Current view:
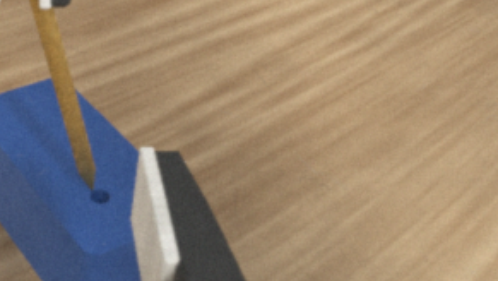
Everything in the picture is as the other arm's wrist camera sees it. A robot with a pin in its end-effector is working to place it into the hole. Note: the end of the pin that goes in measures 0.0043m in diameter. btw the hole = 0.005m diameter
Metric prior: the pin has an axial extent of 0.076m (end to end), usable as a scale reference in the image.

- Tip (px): (92, 189)
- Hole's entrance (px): (100, 196)
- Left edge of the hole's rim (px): (90, 195)
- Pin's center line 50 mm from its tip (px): (43, 13)
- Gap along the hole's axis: 0.16 cm
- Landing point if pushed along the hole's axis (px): (91, 194)

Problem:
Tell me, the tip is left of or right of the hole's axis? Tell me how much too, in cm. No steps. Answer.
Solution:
Left, 0.21 cm

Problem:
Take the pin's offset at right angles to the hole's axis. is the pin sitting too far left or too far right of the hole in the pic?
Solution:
too far left
